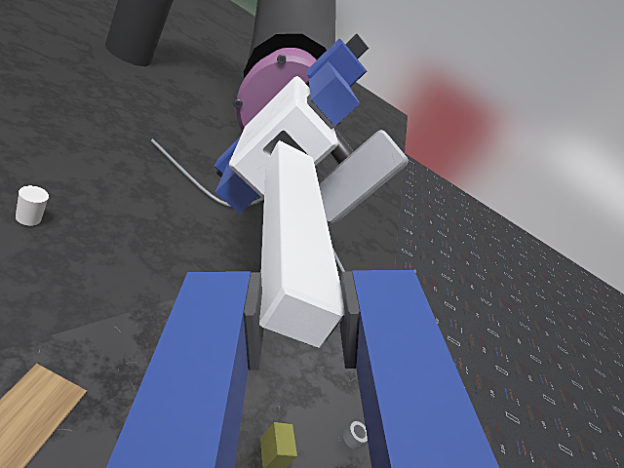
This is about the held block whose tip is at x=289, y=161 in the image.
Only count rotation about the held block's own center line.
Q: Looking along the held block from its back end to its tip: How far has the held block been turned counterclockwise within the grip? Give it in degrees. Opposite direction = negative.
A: -29

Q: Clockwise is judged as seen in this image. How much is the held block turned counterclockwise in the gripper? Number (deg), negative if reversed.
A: -29

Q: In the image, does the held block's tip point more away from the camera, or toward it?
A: Away
